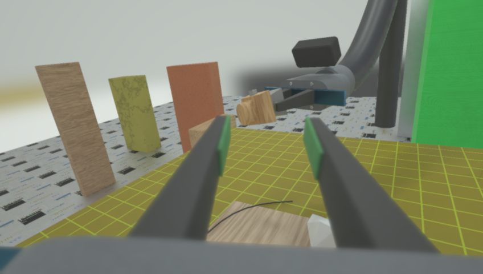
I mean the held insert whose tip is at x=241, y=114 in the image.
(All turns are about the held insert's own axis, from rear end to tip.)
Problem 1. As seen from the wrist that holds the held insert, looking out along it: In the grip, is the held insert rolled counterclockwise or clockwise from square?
Clockwise
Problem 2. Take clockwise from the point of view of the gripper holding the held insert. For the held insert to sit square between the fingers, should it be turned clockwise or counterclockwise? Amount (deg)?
13 deg counterclockwise
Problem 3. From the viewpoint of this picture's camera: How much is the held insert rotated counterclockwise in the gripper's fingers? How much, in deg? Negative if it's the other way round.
+13
